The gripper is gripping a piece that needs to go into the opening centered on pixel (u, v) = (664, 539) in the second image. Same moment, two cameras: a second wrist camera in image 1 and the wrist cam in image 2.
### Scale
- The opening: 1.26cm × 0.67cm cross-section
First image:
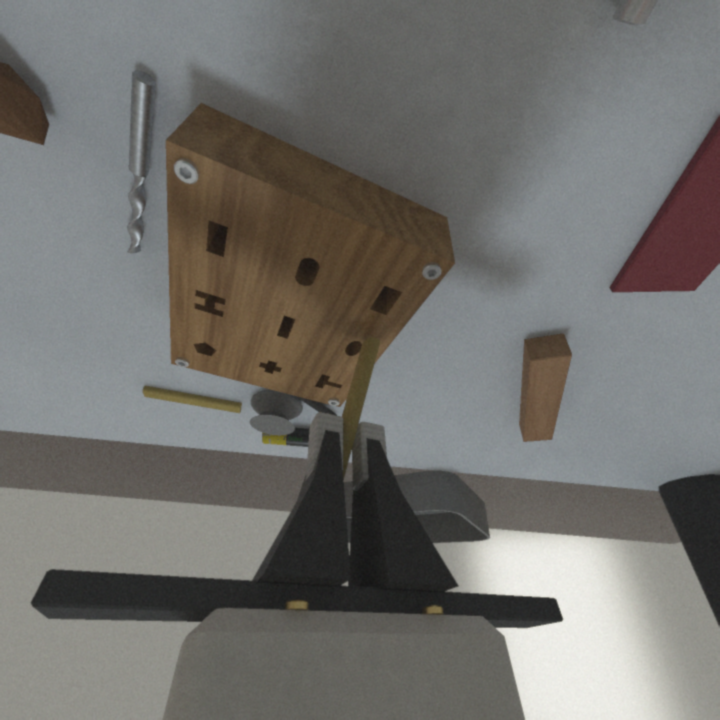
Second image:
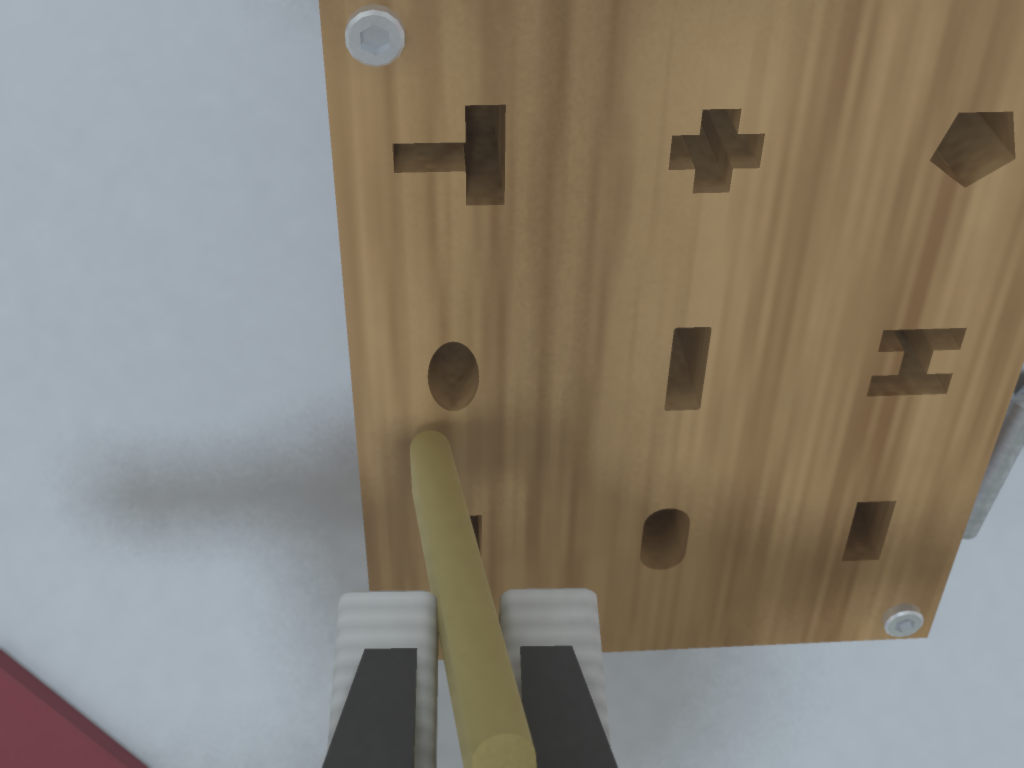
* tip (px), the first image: [371, 342]
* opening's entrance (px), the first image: [307, 272]
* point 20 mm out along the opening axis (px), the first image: [297, 314]
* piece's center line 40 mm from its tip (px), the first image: [344, 439]
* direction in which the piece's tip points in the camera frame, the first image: [0.26, -0.90, 0.36]
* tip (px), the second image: [431, 469]
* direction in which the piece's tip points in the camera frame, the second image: [-0.15, -0.34, 0.93]
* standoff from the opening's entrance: 4.2 mm
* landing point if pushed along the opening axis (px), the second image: [430, 448]
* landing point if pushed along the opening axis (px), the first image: [371, 334]
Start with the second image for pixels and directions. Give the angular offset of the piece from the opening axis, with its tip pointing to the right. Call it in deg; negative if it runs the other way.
-7
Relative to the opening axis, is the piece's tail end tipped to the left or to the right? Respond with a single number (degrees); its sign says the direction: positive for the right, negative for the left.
7
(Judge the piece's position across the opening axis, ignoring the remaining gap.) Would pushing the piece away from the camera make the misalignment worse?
No
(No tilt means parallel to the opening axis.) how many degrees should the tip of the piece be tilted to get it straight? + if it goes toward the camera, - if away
+18°
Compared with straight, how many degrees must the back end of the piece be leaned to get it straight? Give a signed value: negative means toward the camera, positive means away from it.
+18°
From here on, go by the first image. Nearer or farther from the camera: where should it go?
nearer
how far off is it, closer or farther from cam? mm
farther, 27.5 mm
